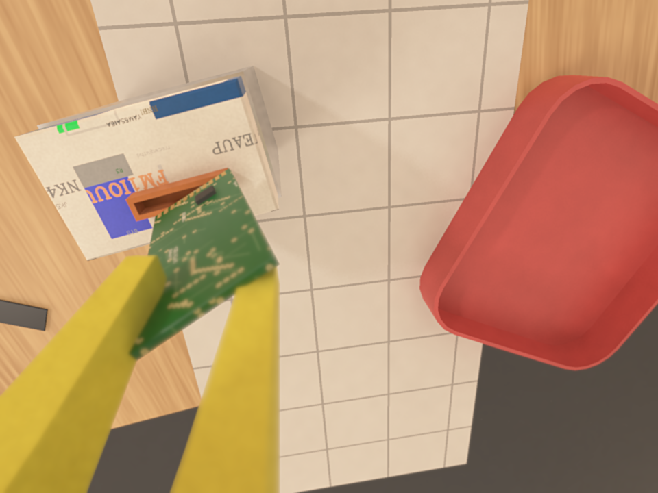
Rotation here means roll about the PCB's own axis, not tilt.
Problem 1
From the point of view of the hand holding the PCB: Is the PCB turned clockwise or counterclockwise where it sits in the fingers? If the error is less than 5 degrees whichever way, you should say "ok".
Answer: Counterclockwise
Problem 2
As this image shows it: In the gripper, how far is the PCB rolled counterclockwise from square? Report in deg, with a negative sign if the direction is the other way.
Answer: 29
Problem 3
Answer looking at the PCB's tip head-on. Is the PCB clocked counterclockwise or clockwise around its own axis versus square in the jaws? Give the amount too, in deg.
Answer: Clockwise, 29 degrees
